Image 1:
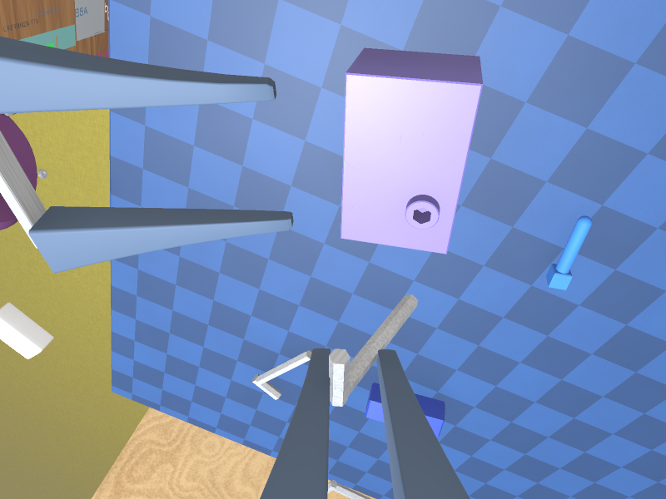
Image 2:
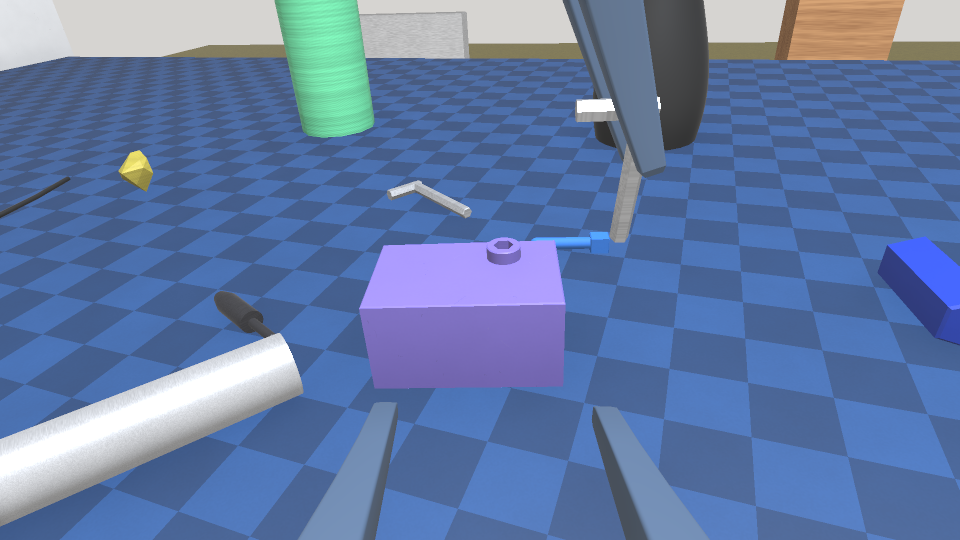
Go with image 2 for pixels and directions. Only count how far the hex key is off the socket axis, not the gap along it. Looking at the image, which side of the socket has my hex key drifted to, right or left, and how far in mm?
Right, 41.1 mm
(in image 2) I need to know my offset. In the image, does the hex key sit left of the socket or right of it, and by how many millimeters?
Right of it, 41.1 mm
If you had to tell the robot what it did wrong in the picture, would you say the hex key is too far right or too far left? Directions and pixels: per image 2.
I'd say it's too far right.
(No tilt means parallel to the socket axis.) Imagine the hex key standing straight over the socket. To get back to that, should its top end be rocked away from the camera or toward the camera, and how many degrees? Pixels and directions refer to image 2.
Away from the camera, 21 degrees.
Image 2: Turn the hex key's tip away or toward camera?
toward
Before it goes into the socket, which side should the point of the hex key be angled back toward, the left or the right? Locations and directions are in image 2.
It should be angled back toward the right.
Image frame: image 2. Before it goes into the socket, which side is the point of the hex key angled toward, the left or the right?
It's angled toward the left.
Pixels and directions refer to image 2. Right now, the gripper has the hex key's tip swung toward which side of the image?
Left
